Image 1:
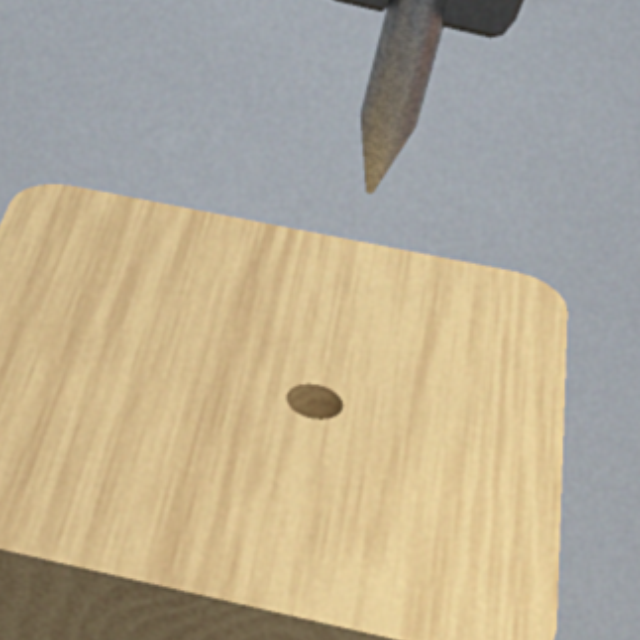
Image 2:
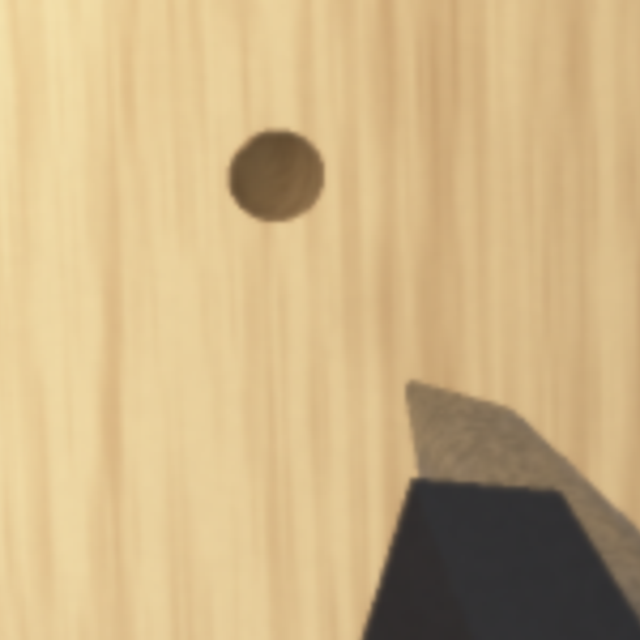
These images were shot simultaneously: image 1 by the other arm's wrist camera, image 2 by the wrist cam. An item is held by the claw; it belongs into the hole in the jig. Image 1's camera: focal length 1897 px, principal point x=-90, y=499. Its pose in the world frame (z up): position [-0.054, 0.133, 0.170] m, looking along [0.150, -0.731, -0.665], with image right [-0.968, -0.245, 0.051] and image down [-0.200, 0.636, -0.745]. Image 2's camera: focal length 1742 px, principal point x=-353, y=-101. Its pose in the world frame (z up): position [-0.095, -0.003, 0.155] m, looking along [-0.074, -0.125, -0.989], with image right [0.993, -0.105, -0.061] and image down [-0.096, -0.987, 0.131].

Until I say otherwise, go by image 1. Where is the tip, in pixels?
x=369, y=191

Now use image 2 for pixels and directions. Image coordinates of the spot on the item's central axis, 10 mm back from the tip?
x=489, y=471

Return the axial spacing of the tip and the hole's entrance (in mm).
25.3 mm

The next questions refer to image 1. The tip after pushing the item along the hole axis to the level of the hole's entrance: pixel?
x=322, y=381

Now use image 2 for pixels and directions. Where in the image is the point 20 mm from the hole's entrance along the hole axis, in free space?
x=383, y=280

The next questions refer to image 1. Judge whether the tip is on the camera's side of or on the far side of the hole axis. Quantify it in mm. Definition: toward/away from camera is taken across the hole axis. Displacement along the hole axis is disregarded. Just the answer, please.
far side, 4.0 mm

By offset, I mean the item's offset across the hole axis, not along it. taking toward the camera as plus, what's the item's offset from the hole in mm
-4.0 mm

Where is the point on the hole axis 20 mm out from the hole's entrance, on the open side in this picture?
x=351, y=253

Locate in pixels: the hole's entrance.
x=314, y=401

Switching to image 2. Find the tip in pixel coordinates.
x=412, y=388

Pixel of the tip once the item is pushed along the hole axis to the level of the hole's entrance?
x=271, y=234

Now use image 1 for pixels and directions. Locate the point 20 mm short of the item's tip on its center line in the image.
x=414, y=18

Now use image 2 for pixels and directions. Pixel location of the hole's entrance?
x=276, y=176
